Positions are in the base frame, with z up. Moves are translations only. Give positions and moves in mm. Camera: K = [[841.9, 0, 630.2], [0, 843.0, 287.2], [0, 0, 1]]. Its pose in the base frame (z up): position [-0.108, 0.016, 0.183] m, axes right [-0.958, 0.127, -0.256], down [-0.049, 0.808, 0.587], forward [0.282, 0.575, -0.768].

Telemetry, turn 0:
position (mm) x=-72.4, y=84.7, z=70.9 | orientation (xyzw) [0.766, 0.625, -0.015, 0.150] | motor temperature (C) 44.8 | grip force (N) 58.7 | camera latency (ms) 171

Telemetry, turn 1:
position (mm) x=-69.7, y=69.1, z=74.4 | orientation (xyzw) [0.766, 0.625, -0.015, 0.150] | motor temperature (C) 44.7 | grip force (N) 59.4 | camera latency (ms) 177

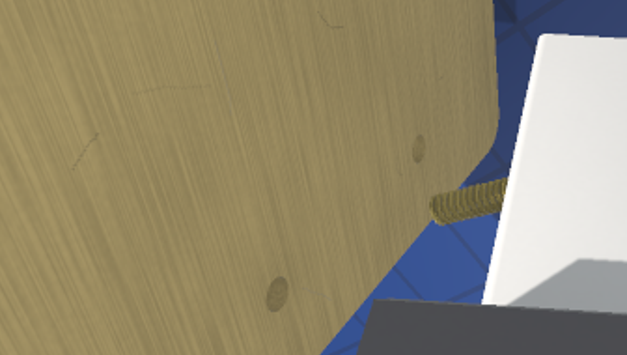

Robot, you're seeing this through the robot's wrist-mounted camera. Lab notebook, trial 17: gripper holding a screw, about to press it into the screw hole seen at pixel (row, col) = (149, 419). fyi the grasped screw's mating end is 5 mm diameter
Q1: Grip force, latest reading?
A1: 59.4 N
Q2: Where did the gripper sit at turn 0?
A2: x=-72.4, y=84.7, z=70.9
